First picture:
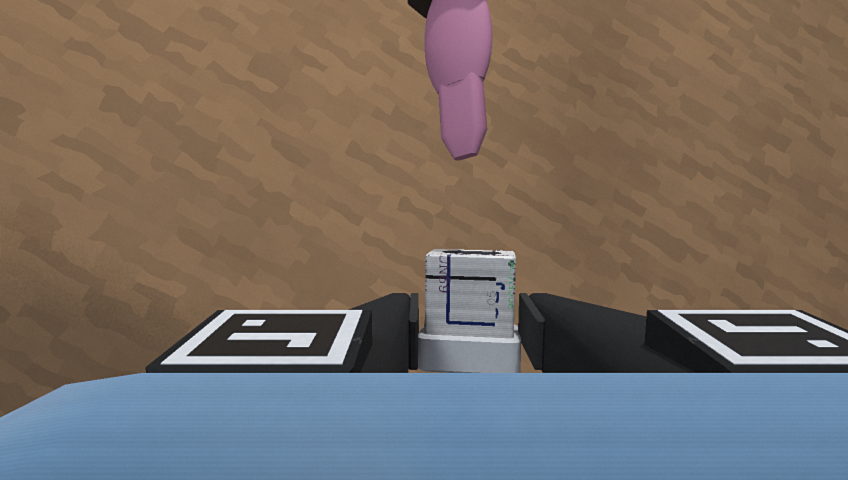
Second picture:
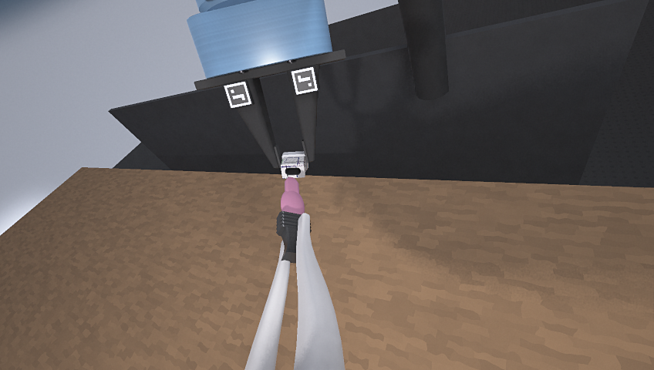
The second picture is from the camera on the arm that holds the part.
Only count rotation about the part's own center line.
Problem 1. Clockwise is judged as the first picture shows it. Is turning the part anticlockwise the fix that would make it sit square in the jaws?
Yes
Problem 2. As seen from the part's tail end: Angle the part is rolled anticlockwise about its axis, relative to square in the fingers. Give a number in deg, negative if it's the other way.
+12
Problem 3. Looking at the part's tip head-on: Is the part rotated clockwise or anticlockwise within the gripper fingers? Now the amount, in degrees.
Clockwise, 12°
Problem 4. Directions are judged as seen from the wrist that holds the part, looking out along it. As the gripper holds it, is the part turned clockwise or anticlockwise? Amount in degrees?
Anticlockwise, 12°
